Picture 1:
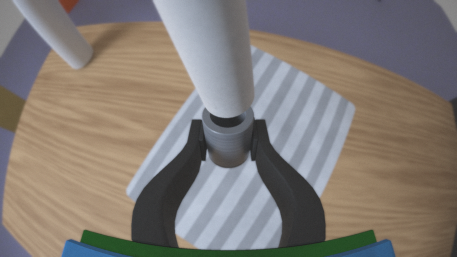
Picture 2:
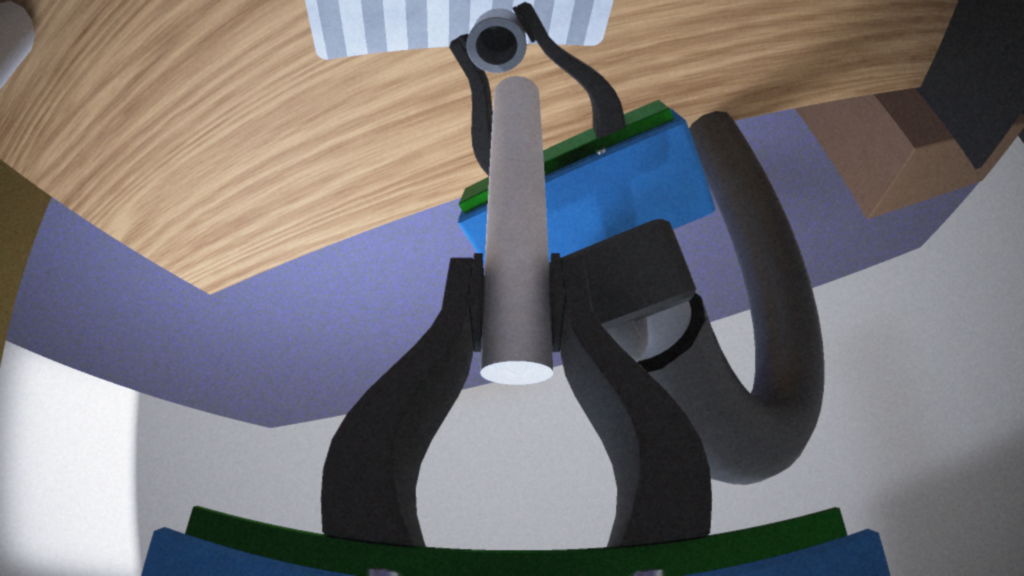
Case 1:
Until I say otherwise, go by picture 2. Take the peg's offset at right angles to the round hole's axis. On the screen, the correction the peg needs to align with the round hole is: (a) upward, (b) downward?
(a) upward

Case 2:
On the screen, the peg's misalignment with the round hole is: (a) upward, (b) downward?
(b) downward

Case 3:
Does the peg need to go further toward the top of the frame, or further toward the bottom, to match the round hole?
Further toward the top

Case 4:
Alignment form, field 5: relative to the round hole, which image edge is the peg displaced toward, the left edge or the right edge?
Right edge

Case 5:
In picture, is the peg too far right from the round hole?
Yes

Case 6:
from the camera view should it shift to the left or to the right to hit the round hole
to the left

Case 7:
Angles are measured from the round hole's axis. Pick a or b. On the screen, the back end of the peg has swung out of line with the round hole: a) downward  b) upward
a

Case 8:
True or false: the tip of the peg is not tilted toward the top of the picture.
False
